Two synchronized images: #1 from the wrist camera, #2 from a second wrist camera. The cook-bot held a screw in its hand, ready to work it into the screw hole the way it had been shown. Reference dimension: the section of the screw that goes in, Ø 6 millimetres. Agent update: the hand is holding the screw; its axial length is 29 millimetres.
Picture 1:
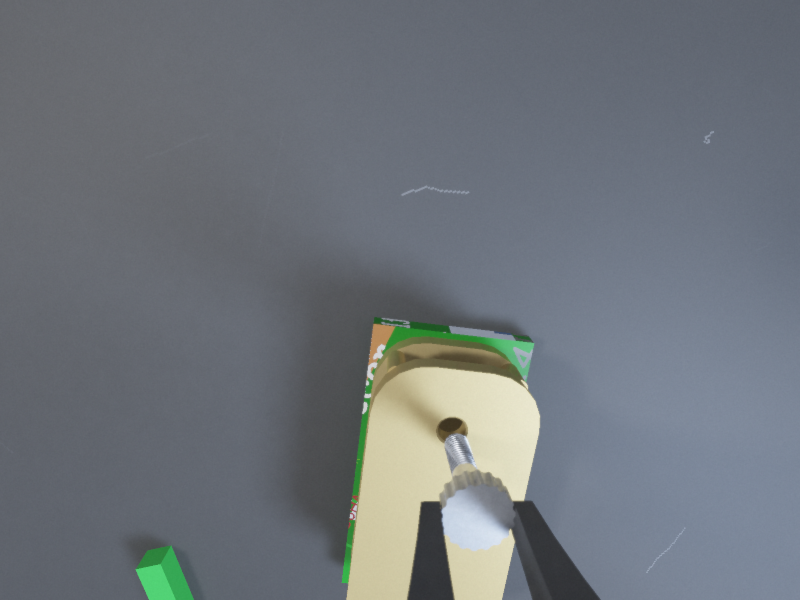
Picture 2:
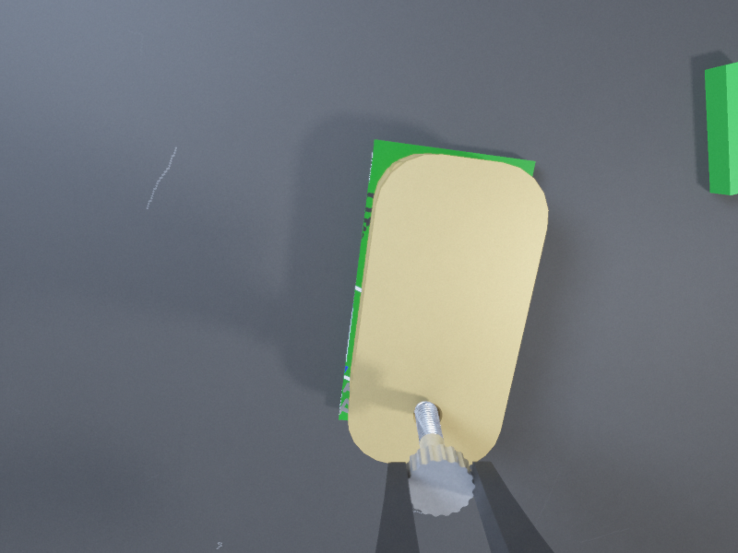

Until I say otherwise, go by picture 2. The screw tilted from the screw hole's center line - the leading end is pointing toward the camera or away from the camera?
toward
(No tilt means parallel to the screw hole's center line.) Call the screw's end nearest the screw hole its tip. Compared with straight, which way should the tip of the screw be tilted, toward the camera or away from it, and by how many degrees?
Away from the camera, 2°
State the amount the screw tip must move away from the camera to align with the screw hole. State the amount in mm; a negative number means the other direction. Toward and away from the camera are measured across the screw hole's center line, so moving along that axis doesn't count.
2.7
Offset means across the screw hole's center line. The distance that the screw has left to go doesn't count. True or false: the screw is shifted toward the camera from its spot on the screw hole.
True
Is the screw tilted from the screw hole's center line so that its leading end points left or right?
right
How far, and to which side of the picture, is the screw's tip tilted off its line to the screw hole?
2° to the right
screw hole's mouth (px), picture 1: (452, 430)
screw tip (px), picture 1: (456, 443)
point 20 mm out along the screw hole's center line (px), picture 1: (463, 479)
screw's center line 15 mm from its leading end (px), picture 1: (466, 478)
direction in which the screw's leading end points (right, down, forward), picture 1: [-0.04, -0.22, 0.97]
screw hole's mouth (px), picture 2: (427, 415)
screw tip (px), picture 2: (425, 410)
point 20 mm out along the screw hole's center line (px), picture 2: (439, 463)
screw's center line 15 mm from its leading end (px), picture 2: (432, 446)
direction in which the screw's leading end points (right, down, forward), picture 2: [0.01, -0.30, 0.95]
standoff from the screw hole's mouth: 1.6 mm
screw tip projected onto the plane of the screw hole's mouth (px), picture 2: (425, 407)
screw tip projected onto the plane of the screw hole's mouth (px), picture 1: (455, 440)
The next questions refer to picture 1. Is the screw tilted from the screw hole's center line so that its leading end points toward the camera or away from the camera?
away
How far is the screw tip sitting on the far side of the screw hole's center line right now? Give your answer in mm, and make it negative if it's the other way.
2.7
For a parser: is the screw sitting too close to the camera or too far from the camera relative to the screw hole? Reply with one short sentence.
It is too far from the camera.
